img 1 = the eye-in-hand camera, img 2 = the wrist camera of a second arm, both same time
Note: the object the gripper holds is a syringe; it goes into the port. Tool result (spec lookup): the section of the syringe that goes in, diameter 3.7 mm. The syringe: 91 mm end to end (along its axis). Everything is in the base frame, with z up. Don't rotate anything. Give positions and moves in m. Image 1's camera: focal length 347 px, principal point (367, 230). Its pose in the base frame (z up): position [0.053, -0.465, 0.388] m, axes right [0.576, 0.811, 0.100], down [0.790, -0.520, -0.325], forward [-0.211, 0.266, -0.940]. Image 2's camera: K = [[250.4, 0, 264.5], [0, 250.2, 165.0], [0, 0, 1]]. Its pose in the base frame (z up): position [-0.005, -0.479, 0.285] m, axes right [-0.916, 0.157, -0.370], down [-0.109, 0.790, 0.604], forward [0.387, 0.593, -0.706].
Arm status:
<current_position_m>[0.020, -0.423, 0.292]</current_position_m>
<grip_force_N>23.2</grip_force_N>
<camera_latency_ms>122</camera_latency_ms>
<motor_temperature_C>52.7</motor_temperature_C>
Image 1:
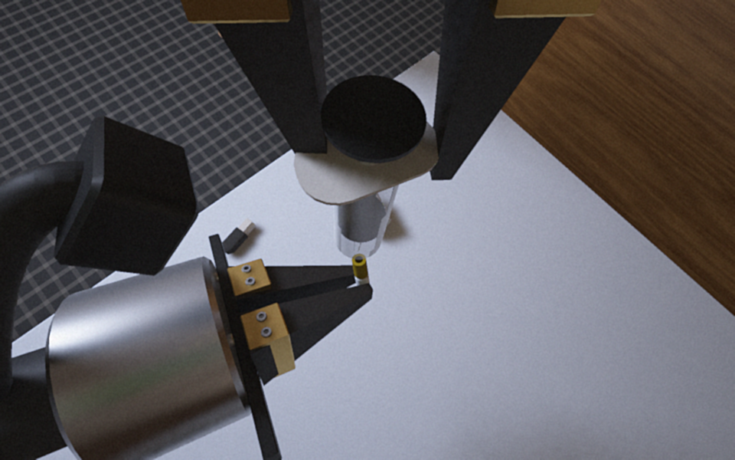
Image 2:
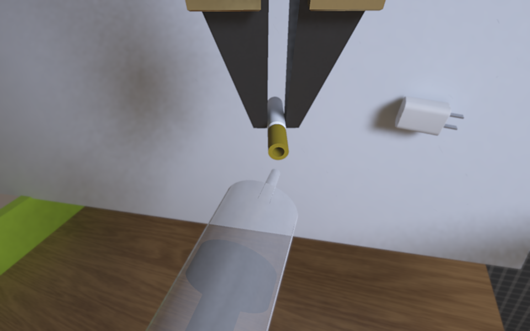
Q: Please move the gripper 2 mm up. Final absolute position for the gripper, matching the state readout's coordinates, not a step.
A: [0.020, -0.423, 0.294]
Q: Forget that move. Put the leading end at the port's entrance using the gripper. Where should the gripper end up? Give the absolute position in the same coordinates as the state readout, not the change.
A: [0.023, -0.423, 0.281]
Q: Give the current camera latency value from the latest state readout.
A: 122 ms
